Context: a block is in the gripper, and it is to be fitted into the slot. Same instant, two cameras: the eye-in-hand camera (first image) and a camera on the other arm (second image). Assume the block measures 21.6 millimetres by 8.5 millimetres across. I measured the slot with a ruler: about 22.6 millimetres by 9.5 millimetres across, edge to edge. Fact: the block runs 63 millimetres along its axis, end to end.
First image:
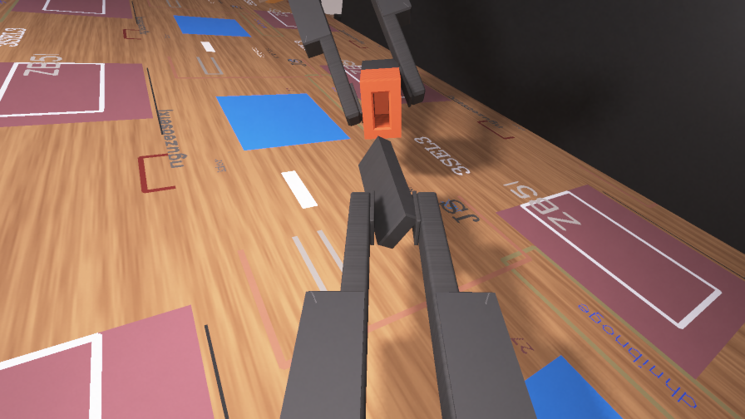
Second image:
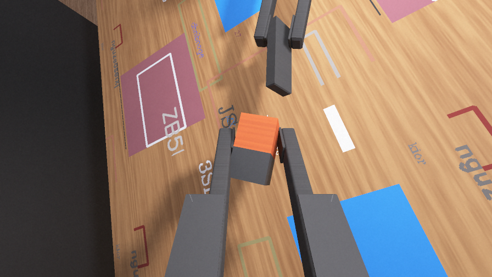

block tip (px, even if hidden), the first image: (373, 152)
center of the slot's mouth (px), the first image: (381, 111)
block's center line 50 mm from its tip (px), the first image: (392, 213)
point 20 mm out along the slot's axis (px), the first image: (382, 126)
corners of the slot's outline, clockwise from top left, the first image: (372, 93), (388, 92), (389, 127), (375, 128)
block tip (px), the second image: (278, 90)
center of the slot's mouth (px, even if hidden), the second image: (262, 123)
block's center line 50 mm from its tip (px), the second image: (279, 37)
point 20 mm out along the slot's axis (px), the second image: (268, 96)
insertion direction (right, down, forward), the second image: [-0.22, 0.96, -0.16]
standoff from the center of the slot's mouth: 30 mm
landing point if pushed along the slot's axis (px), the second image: (271, 128)
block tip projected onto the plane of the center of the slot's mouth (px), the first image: (374, 128)
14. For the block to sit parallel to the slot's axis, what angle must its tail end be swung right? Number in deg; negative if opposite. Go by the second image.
9
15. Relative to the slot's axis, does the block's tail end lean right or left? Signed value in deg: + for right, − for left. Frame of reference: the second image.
-9
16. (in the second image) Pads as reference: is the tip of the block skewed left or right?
right
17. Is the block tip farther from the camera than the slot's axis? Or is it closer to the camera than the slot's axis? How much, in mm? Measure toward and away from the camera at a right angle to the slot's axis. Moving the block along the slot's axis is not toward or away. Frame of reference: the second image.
farther, 10 mm
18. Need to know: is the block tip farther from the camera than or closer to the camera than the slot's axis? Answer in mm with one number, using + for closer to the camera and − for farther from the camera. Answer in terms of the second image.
-10
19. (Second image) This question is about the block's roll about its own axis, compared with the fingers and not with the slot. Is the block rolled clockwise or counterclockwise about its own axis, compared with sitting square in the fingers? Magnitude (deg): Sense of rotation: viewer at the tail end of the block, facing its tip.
clockwise, 32 degrees
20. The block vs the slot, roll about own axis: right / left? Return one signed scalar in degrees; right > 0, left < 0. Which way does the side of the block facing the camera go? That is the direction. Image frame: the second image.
-35
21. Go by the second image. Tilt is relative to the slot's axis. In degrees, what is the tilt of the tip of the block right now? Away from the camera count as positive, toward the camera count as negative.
-6°
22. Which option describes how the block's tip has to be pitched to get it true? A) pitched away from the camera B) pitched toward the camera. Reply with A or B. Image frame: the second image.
A
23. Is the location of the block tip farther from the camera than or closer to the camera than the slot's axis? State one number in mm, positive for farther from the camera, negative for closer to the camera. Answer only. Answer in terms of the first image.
11
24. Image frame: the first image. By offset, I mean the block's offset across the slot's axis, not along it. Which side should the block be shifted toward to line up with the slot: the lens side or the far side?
the lens side
